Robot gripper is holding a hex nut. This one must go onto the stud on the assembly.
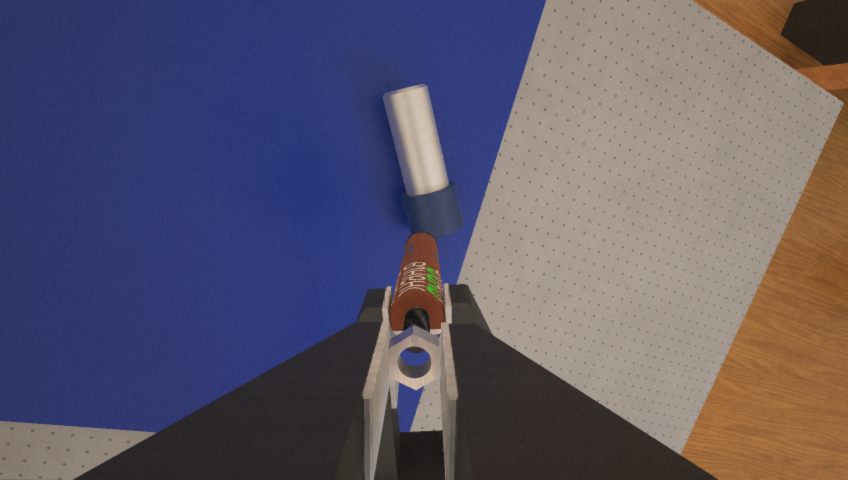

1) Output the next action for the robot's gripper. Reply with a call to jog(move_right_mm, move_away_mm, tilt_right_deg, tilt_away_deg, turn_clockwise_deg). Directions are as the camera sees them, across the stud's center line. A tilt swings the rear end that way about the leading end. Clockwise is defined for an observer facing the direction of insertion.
jog(0.0, -0.1, 0, 0, 0)
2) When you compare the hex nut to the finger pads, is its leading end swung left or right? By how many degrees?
0 degrees
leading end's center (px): (415, 351)
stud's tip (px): (415, 340)
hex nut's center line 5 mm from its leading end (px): (414, 362)
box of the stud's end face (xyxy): [401, 327, 429, 353]
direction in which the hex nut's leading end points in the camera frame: [0.01, -0.17, 0.99]
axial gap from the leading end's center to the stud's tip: 5.3 mm
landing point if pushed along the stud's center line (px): (415, 340)
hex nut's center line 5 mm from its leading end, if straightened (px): (414, 362)
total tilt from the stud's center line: 0 degrees
